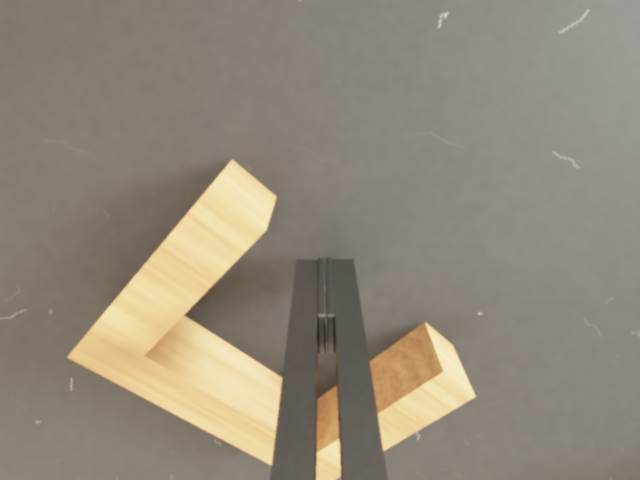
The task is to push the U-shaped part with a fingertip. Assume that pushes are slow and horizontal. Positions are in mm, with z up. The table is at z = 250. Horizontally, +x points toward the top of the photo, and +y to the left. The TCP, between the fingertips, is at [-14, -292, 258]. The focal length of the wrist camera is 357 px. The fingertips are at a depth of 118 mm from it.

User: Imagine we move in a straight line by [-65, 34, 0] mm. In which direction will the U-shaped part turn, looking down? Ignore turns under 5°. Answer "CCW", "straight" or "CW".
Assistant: straight
